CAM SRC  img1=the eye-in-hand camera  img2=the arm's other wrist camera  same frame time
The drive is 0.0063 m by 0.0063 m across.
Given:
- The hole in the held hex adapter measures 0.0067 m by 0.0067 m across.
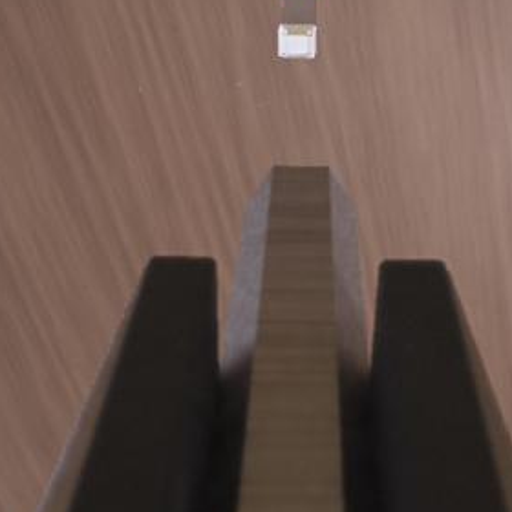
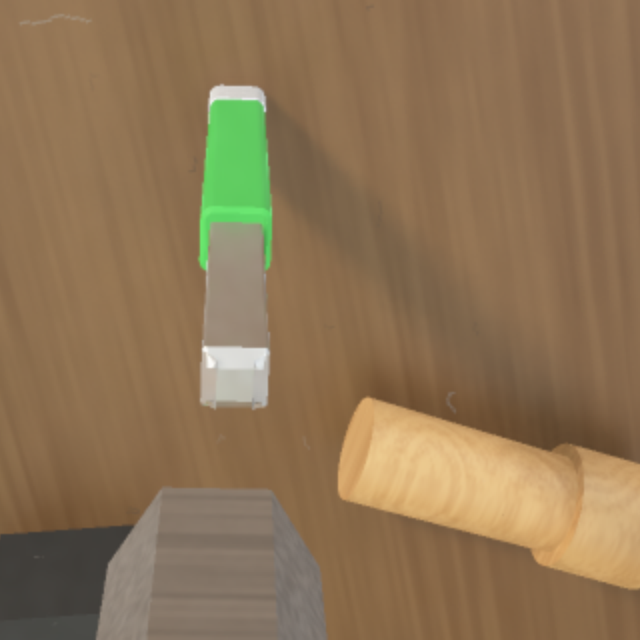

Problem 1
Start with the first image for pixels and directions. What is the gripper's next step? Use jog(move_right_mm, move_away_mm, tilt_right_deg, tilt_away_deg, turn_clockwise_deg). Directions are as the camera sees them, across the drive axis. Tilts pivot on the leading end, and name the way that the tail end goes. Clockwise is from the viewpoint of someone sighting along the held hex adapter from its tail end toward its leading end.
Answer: jog(-1.4, -5.7, 0, 1, 0)
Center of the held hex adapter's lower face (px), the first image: (300, 205)
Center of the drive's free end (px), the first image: (297, 44)
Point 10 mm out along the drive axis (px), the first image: (295, 73)
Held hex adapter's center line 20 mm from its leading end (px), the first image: (295, 348)
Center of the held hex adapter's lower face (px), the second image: (214, 563)
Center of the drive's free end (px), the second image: (234, 385)
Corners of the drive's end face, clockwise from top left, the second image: (207, 359), (263, 361), (261, 410), (206, 408)
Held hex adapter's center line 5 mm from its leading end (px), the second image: (212, 617)
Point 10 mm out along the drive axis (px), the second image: (234, 444)
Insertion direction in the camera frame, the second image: [-0.02, -0.32, 0.95]
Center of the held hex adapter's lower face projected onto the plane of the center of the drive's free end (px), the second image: (221, 329)
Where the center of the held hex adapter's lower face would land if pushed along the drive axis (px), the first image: (304, 74)
